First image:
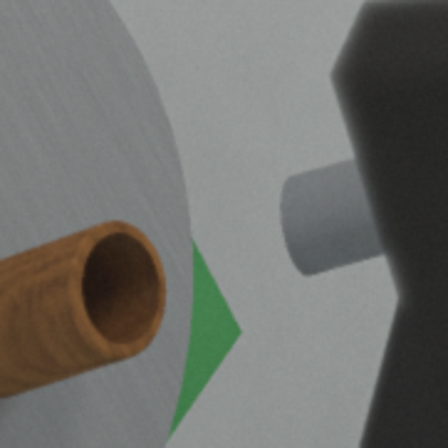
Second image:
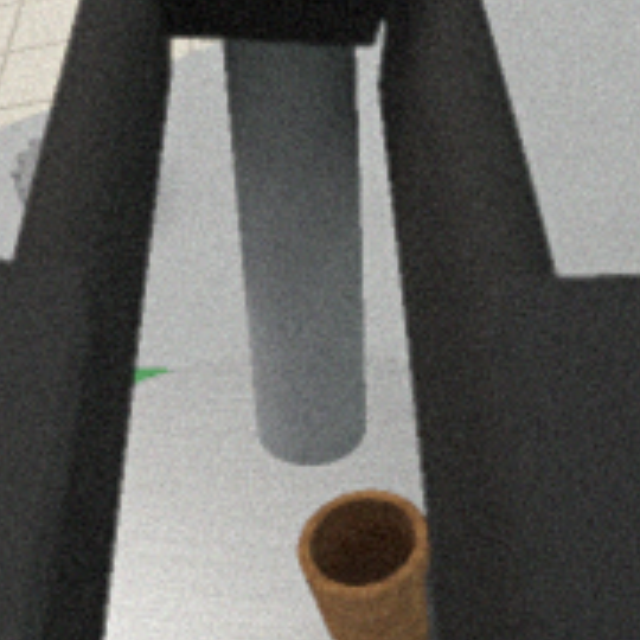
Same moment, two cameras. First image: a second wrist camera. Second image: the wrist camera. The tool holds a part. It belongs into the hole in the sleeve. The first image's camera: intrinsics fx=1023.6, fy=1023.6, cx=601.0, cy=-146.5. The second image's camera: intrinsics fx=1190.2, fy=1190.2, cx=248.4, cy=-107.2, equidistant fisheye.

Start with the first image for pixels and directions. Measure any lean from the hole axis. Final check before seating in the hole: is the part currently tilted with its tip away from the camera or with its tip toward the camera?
It is tilted with its tip 12° toward the camera.

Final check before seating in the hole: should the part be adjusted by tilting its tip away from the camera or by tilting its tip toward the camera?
It should be adjusted by tilting its tip 12° away from the camera.

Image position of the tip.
[300, 225]

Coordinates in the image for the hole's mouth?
[122, 287]

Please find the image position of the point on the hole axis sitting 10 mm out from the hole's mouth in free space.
[185, 265]

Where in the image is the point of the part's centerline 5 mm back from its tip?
[338, 214]

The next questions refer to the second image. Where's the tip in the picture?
[311, 427]

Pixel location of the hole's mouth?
[362, 541]

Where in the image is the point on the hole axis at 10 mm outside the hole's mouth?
[349, 502]

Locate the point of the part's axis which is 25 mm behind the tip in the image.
[302, 257]

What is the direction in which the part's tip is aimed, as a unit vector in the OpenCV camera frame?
[0.07, 0.94, 0.32]

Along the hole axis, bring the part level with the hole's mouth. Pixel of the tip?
[354, 551]

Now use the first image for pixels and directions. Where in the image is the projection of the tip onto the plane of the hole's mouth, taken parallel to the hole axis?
[112, 290]

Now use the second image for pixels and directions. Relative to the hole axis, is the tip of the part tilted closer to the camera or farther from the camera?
Closer

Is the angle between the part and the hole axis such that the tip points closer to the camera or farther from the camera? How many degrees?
6° closer
